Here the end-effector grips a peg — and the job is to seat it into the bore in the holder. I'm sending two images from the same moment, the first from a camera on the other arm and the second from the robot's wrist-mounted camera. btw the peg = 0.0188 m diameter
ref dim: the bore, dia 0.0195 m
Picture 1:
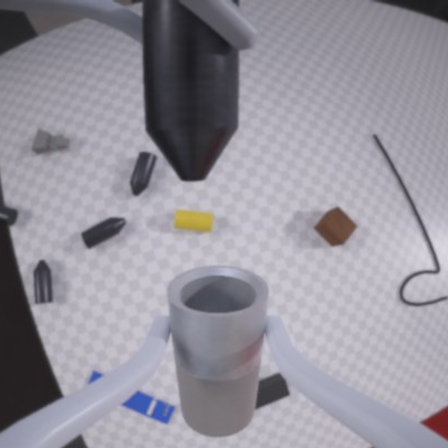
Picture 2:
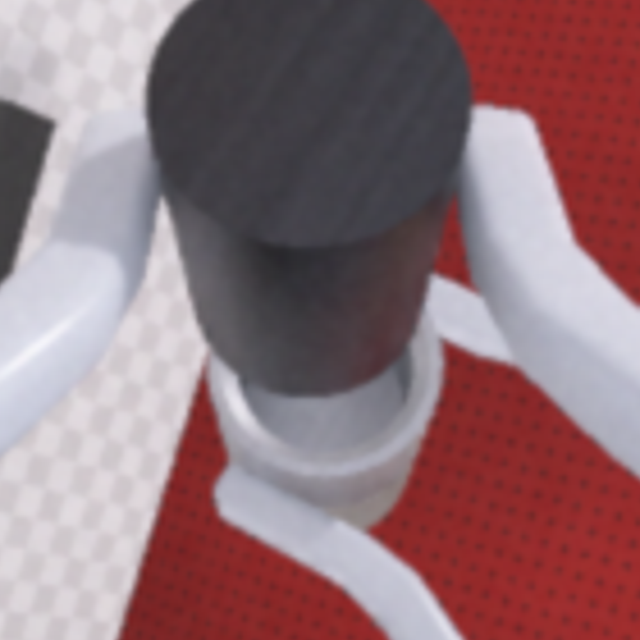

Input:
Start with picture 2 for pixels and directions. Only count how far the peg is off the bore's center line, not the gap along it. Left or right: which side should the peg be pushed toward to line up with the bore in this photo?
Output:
right
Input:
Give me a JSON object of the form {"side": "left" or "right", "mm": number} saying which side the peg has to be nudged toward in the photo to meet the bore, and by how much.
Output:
{"side": "right", "mm": 1.7}
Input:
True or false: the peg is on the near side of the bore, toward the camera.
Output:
True
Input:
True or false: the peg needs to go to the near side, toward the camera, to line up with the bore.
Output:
False
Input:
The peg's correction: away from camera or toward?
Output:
Away from the camera.
